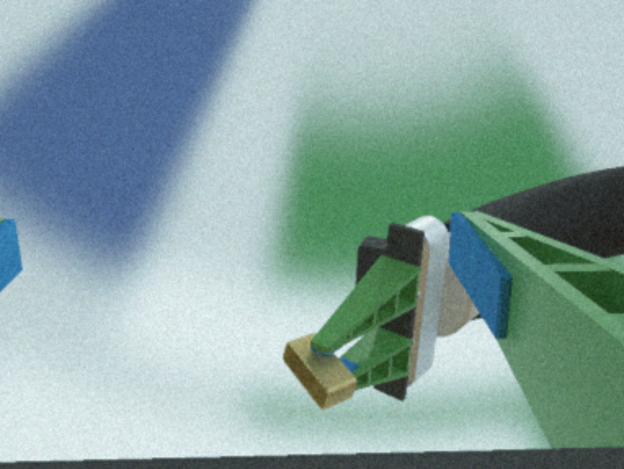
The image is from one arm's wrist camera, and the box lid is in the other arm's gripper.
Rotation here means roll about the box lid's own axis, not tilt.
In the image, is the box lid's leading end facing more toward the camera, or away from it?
Toward
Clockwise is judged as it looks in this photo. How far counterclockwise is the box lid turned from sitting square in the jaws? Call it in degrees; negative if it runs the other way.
-18
